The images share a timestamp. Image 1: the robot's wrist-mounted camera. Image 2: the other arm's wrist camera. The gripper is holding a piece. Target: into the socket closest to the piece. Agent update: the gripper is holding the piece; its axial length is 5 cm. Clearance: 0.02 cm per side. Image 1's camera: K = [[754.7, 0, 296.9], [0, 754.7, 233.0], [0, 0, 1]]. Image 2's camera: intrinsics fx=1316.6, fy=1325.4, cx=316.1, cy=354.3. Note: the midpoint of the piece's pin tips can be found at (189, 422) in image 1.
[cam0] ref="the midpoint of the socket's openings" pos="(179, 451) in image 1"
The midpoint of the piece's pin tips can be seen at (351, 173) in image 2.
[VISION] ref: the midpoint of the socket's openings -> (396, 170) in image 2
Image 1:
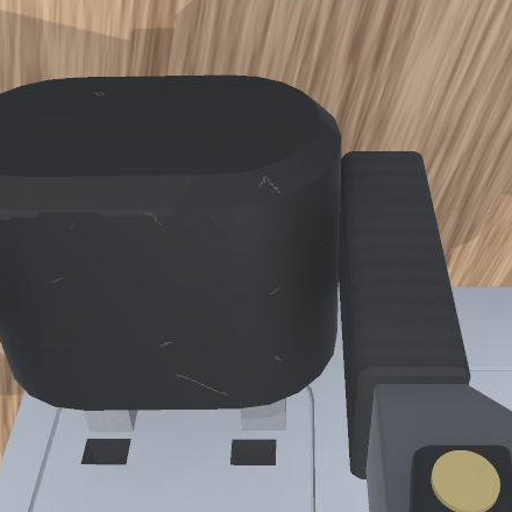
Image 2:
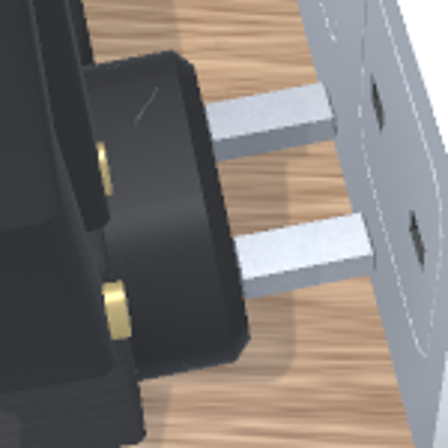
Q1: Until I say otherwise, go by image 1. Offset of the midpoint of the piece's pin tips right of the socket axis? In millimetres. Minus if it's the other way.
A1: +2

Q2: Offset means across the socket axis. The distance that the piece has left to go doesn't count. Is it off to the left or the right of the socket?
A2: right

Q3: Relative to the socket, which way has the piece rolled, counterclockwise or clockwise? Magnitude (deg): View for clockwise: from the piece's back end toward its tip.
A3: counterclockwise, 0.3°

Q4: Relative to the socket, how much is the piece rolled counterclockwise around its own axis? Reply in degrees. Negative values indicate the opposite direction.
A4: +0.3

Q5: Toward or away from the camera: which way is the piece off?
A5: Away from the camera

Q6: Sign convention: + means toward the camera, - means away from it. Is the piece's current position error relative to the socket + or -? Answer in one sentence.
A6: The error is -.

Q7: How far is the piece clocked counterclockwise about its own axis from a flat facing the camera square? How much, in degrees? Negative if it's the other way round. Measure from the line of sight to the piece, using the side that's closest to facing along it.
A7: -14.0

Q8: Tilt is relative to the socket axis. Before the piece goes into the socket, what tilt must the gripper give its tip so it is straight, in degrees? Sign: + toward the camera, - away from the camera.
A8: -3.1°

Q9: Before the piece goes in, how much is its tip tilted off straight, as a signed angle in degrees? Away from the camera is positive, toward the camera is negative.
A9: -3.1°
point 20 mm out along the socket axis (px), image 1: (164, 367)
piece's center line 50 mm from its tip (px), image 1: (139, 123)
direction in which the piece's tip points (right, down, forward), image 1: [0.02, 0.78, 0.62]
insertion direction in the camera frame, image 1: [0.00, 0.75, 0.66]
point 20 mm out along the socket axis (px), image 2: (235, 193)
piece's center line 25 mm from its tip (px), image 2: (151, 212)
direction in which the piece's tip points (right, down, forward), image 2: [0.98, -0.20, 0.07]
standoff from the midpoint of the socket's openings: 5 mm
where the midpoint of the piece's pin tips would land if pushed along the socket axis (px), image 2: (392, 167)
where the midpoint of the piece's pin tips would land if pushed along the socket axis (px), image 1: (193, 442)
